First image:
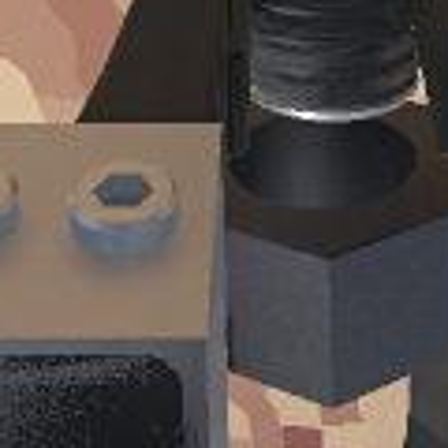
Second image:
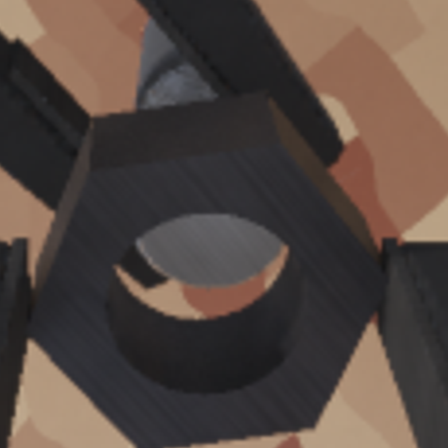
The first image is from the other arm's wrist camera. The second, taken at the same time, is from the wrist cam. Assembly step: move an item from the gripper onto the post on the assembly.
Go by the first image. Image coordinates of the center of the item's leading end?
(322, 156)
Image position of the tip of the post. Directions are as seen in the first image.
(328, 81)
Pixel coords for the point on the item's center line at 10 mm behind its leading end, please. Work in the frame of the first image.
(324, 237)
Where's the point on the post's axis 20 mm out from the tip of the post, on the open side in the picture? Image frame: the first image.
(326, 247)
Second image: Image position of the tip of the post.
(211, 218)
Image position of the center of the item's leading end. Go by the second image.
(199, 238)
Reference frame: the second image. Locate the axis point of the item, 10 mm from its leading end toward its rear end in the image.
(203, 276)
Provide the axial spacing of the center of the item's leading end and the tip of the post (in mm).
8
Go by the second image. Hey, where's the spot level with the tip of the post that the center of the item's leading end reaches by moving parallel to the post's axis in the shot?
(199, 211)
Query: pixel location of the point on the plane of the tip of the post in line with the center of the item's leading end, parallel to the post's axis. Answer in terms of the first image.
(322, 88)
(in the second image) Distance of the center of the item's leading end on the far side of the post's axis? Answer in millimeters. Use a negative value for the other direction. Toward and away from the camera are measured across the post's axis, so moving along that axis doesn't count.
-1
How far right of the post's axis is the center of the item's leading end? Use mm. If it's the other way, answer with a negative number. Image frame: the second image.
-1
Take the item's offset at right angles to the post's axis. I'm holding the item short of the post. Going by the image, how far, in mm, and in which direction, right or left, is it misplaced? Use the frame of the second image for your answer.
1 mm, left
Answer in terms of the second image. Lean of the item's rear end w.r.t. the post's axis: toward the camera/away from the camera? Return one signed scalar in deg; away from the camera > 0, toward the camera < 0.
0
